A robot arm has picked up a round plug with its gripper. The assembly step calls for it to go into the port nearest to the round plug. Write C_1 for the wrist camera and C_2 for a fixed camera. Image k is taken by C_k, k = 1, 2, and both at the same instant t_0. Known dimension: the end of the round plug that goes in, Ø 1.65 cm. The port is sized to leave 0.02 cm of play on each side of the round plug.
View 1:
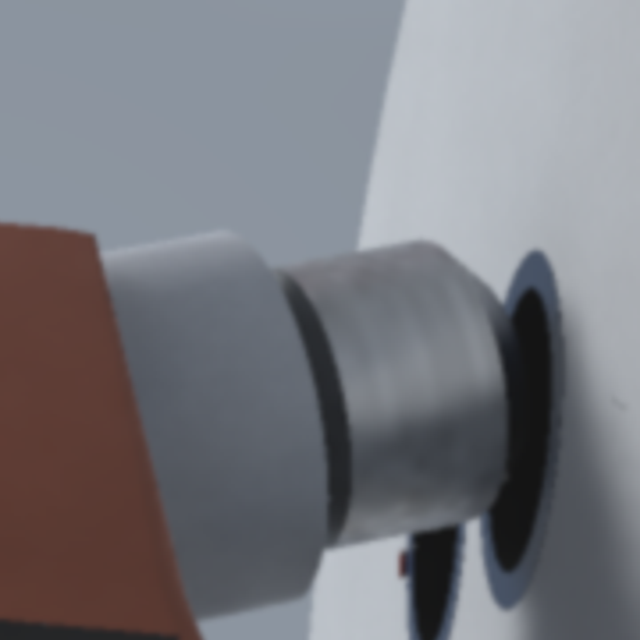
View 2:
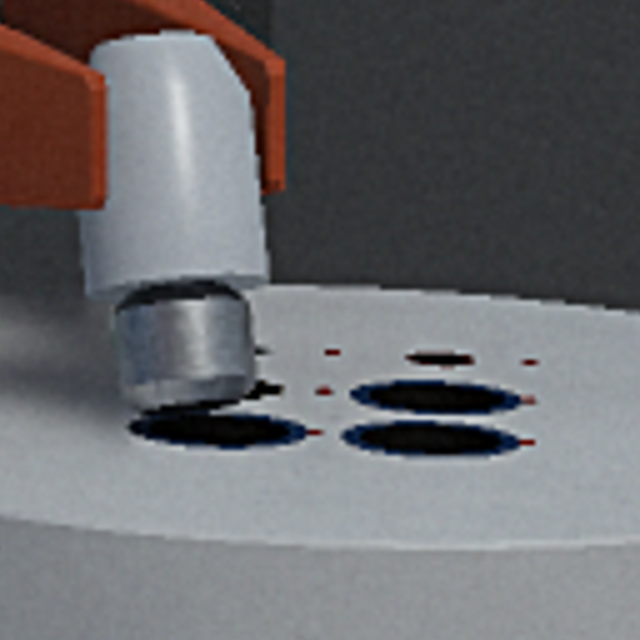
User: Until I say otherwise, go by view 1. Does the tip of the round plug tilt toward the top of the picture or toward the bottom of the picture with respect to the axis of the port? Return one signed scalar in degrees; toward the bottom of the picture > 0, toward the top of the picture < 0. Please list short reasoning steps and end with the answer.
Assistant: Tip at (480, 373)
10 mm back along its center line: (318, 405)
If it were straight, that would be at (306, 361)
The difference has a component of 42.6 px toward the bottom of the picture
At about 17.44 px/mm, that's 42.6 / 17.44 = 2.4 mm
Its rear end leans asin(2.4 / 10) = 14° that way, so its tip points toward the top of the picture
=> -14

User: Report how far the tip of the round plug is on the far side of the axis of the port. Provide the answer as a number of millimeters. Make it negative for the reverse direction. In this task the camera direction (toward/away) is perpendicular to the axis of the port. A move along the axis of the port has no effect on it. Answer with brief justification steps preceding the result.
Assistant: View 1: tip at (480, 373), port at (518, 430)
View 2: tip at (190, 407), port at (219, 430)
Let g be the gap along the axis, d the offset away from view 1's camera, and s the offset downward in view 1
s ≈ -3.2 mm
In view 1 it looks 2.4 mm out along the axis: 0.98 g + 0.21 d = 2.4
In view 2 it looks -3.4 mm across the axis (right is positive): 0.94 d + 0.35 s = -3.4
Solving: g = 3.0 mm, d = -2.4 mm
=> -2.4

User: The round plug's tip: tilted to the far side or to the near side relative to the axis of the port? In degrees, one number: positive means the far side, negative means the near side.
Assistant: 14

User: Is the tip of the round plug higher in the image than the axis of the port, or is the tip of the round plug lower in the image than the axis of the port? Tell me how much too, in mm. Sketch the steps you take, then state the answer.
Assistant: Tip at (480, 373), port at (518, 430)
Gap along the axis ≈ 3.0 mm
Pushed straight in, it lands at (532, 376)
Its miss has a component of 54.9 px toward the top of the picture
Scale that way ≈ 17.19 px/mm
Offset = 54.9 / 17.19 = 3.2 mm
=> higher, 3.2 mm
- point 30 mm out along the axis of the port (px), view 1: (7, 396)
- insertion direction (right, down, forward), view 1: [1.00, 0.07, -0.03]
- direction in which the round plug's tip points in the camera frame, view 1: [0.96, -0.20, 0.18]
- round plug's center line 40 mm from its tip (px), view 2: (155, 70)
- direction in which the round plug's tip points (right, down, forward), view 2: [0.11, 0.99, -0.06]
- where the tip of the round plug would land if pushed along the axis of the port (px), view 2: (189, 432)
